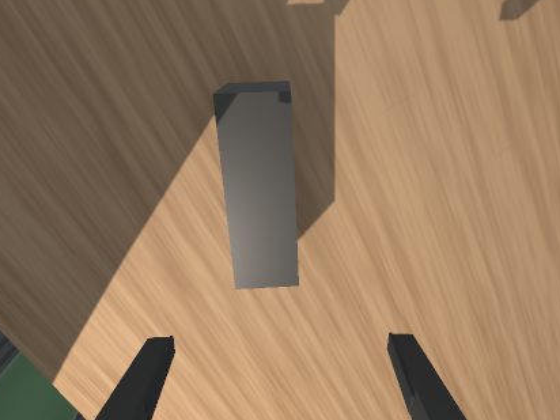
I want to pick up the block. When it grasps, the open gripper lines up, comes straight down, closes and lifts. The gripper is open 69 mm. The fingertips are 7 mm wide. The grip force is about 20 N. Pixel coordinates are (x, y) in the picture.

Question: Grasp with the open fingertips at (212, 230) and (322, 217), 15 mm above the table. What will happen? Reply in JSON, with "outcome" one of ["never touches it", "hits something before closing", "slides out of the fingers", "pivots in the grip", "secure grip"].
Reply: {"outcome": "secure grip"}
